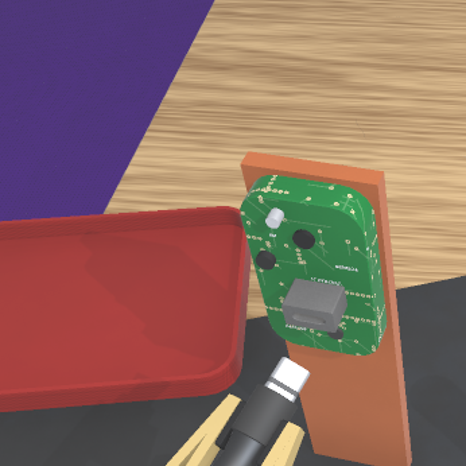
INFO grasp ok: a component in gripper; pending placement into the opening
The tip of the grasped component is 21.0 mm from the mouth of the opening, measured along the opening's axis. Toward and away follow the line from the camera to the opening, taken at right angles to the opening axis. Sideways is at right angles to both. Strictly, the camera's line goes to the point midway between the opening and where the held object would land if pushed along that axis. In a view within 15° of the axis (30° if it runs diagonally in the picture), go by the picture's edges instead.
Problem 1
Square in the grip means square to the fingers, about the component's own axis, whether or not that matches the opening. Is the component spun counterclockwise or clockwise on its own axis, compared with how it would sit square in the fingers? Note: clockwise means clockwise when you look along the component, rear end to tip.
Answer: Clockwise
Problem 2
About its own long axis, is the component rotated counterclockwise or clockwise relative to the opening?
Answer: Clockwise
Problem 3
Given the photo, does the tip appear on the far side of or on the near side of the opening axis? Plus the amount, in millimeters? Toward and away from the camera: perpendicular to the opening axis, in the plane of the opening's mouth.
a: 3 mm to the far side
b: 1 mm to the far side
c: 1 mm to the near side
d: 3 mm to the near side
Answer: d
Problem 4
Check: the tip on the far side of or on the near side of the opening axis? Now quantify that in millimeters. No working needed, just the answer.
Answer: 3 mm to the near side
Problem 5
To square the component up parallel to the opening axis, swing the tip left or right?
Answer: Left
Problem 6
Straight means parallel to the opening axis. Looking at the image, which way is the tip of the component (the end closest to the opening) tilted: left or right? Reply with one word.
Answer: right
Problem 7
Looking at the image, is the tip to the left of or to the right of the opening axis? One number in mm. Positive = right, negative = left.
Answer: 3
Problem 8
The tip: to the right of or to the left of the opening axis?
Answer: Right
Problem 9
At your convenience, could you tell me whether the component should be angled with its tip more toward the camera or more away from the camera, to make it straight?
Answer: Away
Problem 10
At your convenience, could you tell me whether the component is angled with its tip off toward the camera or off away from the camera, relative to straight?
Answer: Toward
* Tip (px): x=296, y=365
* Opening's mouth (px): x=308, y=318
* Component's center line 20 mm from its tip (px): x=264, y=417
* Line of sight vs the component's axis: 77°
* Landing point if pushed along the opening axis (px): x=318, y=317
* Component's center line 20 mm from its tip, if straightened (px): x=274, y=414
